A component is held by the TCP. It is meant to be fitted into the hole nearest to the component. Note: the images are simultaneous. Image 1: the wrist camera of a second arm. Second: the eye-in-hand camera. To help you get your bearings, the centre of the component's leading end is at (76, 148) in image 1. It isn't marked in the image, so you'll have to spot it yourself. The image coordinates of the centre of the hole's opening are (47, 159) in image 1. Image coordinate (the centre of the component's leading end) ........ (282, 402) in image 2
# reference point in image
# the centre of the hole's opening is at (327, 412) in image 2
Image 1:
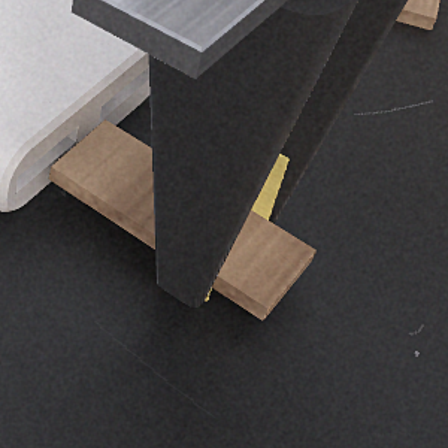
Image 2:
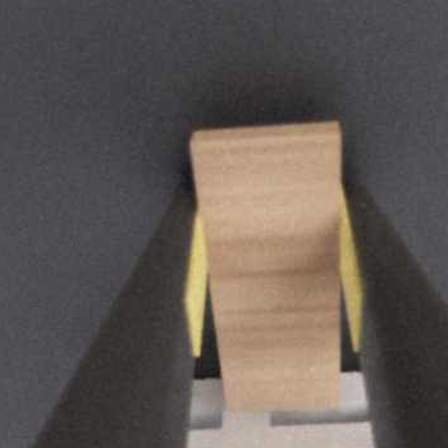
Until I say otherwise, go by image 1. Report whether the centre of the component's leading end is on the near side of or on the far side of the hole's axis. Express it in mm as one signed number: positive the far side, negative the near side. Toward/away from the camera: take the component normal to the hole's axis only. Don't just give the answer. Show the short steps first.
Image 1: tip at (76, 148), hole at (47, 159)
Image 2: tip at (282, 402), hole at (327, 412)
Let g be the gap along the axis, d the offset away from image 1's camera, and s the offset downward in image 1
s ≈ -6.2 mm
In image 1 it looks 4.8 mm out along the axis: 0.93 g + 0.38 d = 4.8
In image 2 it looks -9.5 mm across the axis (right is positive): -0.74 d + 0.68 s = -9.5
Solving: g = 2.2 mm, d = 7.1 mm
So: 7.1

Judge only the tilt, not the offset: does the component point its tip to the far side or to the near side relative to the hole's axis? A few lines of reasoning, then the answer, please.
Tip at (76, 148)
50 mm back along its center line: (245, 256)
If it were straight, that would be at (245, 252)
The difference has a component of 1.7 px to the far side
At about 0.84 px/mm, that's 1.7 / 0.84 = 2.0 mm
Its back end leans asin(2.0 / 50) = 2° that way, so its tip points to the near side
So: Near side

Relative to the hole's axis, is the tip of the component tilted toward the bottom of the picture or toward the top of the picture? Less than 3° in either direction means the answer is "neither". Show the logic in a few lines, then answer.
Tip at (76, 148)
50 mm back along its center line: (245, 256)
If it were straight, that would be at (245, 252)
The difference has a component of 3.1 px toward the bottom of the picture
At about 4.23 px/mm, that's 3.1 / 4.23 = 0.7 mm
Its back end leans asin(0.7 / 50) = 1° that way, so its tip points toward the top of the picture
So: neither

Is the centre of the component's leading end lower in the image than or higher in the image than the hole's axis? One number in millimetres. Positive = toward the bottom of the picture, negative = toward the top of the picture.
-6.2

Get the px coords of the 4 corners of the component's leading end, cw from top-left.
(50, 166), (104, 119), (101, 131), (48, 178)

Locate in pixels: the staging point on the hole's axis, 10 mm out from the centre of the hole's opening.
(79, 179)

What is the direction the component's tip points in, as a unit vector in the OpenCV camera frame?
[-0.76, -0.51, 0.40]

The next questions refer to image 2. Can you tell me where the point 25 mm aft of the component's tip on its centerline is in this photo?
(276, 311)

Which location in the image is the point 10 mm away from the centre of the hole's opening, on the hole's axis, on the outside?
(328, 380)

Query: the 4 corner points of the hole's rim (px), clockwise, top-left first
(269, 404), (383, 399), (388, 421), (270, 426)

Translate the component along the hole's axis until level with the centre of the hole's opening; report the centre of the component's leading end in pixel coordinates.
(283, 409)

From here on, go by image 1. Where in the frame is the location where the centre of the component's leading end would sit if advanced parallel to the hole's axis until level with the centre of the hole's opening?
(69, 143)
